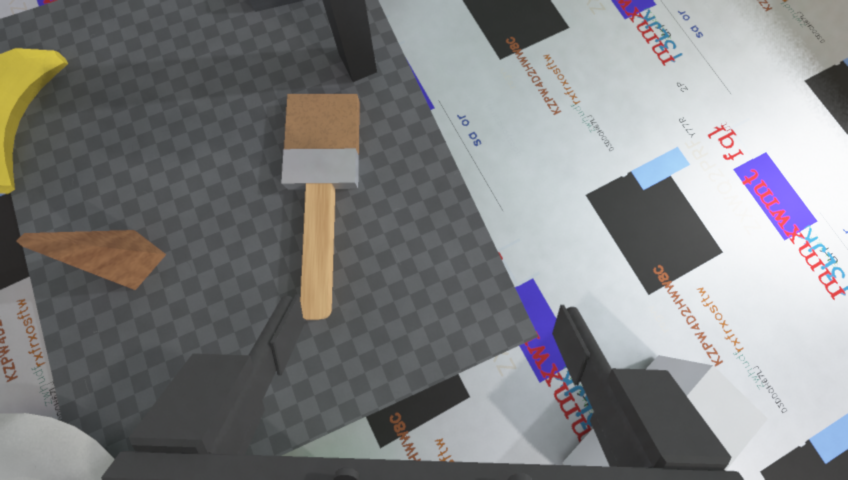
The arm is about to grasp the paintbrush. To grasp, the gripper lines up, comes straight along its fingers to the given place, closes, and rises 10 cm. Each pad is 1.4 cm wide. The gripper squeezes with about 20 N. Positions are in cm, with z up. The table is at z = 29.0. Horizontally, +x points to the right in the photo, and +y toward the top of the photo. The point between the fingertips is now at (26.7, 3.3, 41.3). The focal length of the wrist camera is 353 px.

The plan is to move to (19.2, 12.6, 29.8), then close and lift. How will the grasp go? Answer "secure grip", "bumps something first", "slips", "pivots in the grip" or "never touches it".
secure grip

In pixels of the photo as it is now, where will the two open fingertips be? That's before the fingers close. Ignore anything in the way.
(257, 178) and (384, 183)

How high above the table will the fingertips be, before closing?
0.8 cm

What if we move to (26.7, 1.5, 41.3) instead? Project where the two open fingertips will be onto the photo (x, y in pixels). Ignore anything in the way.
(299, 360) and (559, 369)

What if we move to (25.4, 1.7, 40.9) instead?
(264, 353) and (517, 362)
